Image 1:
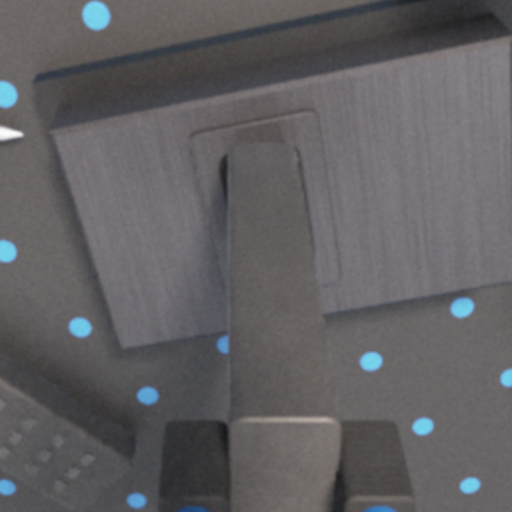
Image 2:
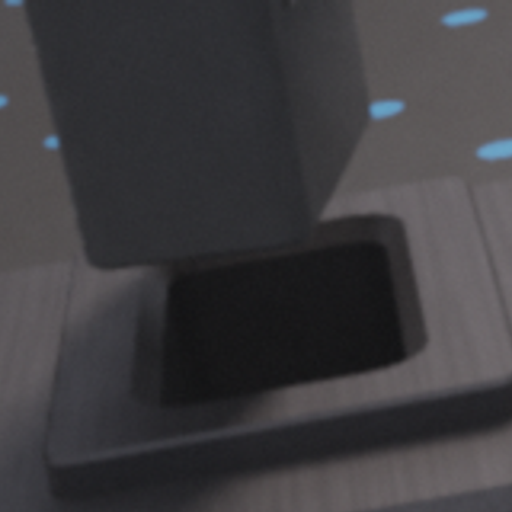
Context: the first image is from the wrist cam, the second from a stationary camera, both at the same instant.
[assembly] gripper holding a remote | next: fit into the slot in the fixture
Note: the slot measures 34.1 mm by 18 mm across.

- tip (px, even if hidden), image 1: (260,203)
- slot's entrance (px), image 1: (269,213)
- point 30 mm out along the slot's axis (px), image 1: (273,265)
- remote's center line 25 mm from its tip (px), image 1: (263,247)
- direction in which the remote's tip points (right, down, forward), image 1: [0.00, -0.59, 0.81]
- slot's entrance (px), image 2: (275,302)
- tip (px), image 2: (237,189)
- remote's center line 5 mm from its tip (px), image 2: (224,124)
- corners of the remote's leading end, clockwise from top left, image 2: (180,140), (371,115), (304,246), (86,273)
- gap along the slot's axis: 7.2 mm
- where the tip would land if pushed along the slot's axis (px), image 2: (256,280)
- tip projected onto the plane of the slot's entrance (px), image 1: (259,192)
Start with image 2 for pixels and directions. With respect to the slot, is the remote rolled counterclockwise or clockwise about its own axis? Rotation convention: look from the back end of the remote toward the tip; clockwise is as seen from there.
clockwise
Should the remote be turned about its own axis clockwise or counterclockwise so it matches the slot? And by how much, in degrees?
counterclockwise, 11°
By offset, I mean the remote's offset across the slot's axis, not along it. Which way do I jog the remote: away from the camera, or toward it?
toward
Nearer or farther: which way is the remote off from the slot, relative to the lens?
Farther
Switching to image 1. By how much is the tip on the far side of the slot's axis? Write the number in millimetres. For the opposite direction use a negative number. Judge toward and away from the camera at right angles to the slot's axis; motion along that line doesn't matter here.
-6.0
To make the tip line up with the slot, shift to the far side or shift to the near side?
far side
